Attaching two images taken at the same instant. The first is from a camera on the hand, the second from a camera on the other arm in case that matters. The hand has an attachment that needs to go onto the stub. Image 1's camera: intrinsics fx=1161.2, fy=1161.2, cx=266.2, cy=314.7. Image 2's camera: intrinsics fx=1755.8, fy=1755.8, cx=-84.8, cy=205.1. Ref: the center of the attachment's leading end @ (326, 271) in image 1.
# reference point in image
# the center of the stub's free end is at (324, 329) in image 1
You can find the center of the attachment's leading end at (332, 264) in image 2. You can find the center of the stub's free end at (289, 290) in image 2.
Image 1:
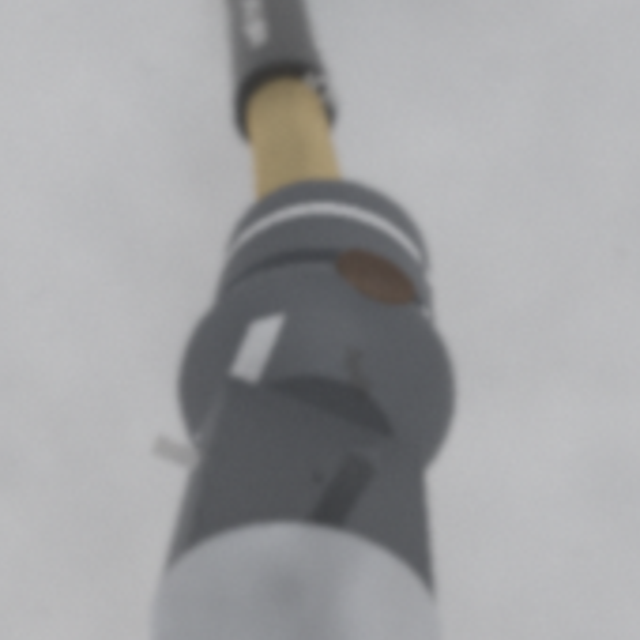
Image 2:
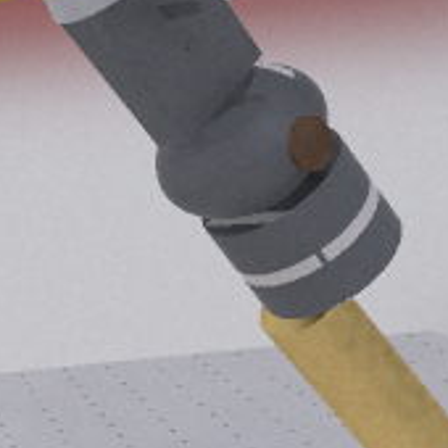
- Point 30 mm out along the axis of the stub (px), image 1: (363, 540)
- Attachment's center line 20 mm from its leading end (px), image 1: (315, 402)
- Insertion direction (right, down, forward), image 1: [-0.04, -0.47, 0.88]
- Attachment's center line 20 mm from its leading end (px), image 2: (235, 133)
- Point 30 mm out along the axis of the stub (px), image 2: (142, 114)
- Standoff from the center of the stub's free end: 1.8 mm
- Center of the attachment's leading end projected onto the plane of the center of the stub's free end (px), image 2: (340, 274)
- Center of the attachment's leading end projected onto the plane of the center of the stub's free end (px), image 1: (324, 262)
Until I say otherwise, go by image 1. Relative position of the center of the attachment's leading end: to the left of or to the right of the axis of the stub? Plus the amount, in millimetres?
1.1 mm right
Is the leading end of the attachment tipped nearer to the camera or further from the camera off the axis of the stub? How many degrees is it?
0.9° nearer
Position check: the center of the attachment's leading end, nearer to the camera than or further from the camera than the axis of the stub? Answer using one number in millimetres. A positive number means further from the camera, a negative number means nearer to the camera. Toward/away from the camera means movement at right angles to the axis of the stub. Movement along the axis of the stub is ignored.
-6.7
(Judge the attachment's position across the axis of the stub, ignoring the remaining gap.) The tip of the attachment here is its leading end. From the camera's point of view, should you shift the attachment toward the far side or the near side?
The far side
